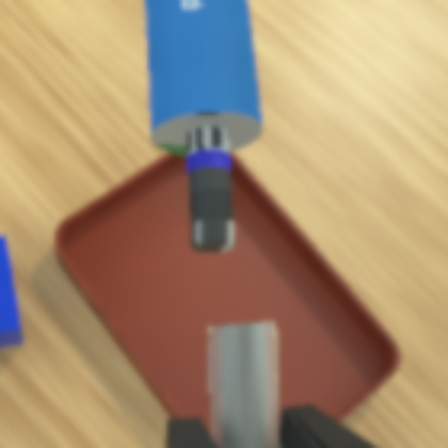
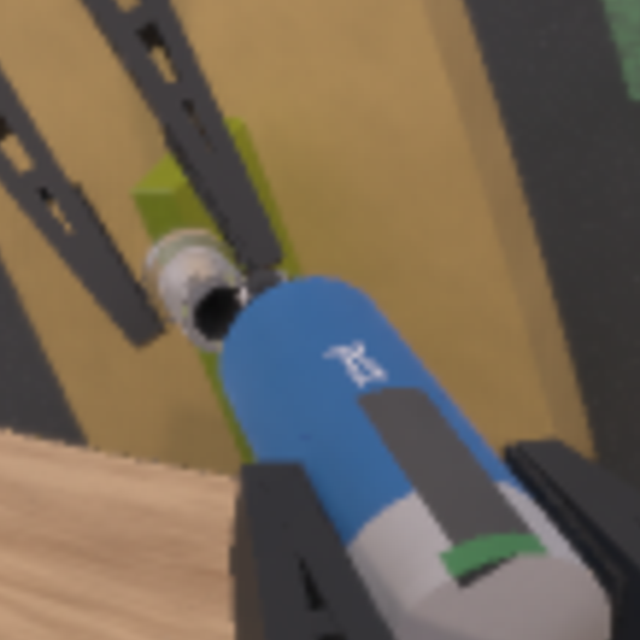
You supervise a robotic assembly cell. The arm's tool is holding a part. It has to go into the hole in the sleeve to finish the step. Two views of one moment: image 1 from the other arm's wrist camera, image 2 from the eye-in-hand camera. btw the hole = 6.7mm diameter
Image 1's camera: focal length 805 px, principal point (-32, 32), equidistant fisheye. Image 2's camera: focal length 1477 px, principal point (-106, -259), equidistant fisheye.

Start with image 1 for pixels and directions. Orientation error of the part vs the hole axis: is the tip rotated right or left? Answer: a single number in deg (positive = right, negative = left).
-1

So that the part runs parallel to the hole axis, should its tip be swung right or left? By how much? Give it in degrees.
1° right

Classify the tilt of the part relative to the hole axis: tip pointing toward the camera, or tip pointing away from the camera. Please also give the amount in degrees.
9° toward

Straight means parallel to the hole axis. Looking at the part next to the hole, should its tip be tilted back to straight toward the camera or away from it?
Its tip should be tilted back away from the camera.

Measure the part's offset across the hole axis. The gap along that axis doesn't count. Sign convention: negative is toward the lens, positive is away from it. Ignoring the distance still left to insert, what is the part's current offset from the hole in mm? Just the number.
-3.8

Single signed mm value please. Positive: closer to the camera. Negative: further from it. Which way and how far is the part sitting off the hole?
3.8

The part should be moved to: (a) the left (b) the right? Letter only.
b

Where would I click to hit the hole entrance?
(242, 324)

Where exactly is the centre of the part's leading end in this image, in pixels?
(212, 247)

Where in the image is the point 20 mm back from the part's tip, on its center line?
(206, 121)

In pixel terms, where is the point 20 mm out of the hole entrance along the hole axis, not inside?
(234, 191)

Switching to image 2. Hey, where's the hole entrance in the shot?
(222, 313)

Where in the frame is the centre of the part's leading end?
(266, 295)

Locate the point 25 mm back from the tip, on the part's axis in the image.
(323, 385)

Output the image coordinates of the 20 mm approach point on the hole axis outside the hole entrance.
(255, 353)

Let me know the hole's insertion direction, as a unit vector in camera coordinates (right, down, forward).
[0.04, 0.17, 0.99]

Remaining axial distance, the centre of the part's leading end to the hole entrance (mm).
11.5 mm

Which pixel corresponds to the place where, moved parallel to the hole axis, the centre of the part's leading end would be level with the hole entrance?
(246, 275)

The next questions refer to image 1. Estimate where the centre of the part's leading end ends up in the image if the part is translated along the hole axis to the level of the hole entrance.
(216, 326)

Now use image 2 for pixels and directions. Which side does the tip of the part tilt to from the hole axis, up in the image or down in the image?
Up

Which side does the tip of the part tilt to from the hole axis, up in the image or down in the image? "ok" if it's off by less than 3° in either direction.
Up
